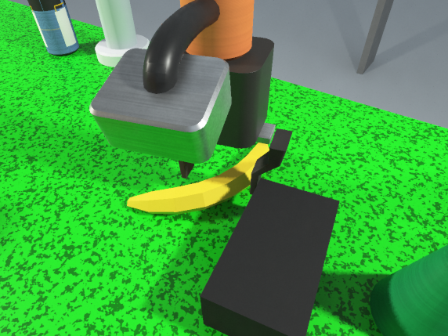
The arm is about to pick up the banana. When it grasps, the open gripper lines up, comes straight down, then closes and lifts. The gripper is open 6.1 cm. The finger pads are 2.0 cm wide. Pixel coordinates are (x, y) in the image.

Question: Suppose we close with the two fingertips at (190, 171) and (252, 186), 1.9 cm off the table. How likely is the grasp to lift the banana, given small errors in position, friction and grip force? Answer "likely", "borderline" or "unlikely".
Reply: borderline
